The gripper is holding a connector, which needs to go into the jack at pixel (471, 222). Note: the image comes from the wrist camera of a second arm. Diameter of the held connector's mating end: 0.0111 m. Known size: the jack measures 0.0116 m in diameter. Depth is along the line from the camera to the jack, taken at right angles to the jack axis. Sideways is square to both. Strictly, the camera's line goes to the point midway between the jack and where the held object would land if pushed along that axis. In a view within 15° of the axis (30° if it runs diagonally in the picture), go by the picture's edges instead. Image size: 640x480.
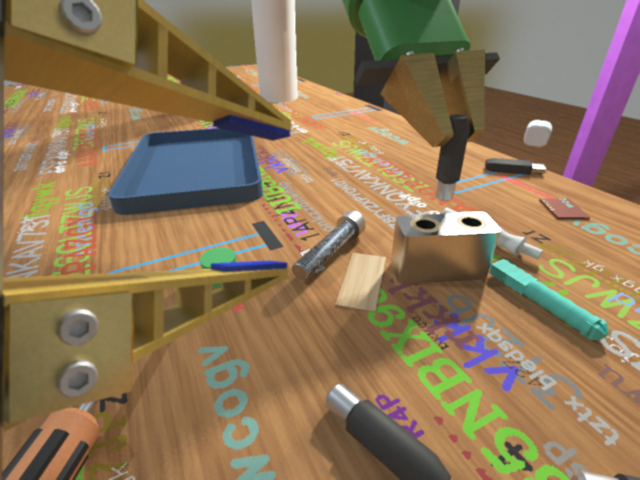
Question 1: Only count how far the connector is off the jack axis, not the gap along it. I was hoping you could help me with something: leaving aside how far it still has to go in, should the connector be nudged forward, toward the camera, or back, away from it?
forward

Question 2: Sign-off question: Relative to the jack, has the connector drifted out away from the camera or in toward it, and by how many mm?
Out away from the camera, 19.2 mm

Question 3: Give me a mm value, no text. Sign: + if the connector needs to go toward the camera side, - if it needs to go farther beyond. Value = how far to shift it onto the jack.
19.2

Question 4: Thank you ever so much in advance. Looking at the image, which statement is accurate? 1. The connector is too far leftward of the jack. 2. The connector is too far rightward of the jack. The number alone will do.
1

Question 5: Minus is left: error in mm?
-18.3 mm
